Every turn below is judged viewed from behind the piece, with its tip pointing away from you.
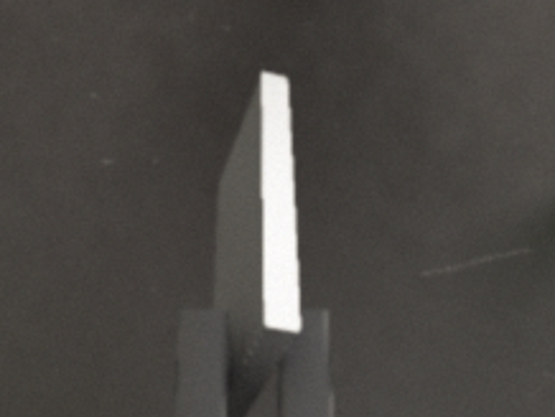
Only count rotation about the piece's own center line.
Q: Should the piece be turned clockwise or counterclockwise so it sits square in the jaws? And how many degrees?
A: 17° counterclockwise
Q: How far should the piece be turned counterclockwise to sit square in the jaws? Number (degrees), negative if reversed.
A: +17
